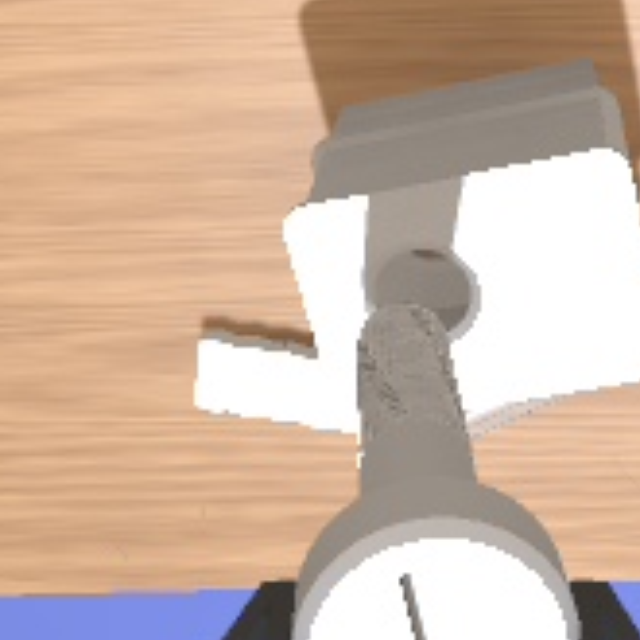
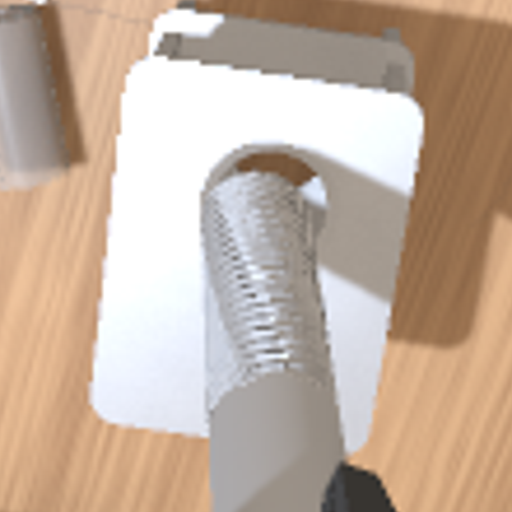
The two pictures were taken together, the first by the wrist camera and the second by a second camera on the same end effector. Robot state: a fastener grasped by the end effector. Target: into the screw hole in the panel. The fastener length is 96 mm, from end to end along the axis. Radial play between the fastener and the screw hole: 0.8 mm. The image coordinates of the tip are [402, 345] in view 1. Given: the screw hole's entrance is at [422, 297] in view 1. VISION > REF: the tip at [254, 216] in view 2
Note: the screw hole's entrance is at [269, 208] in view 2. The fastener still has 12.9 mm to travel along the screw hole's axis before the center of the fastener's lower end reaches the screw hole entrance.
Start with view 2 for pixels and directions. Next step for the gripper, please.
Tilt the fastener's back end 7 deg left and 9 deg towards the camera, pivoting on its tip. Move the fastener 0.002 m right and 0.003 m away from the camera. Then guide it straight in.
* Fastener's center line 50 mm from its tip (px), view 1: [416, 471]
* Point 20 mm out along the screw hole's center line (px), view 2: [262, 255]
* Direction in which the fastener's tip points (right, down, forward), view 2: [-0.09, -0.48, 0.87]
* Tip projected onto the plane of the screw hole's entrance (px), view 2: [259, 187]
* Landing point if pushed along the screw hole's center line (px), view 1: [408, 309]
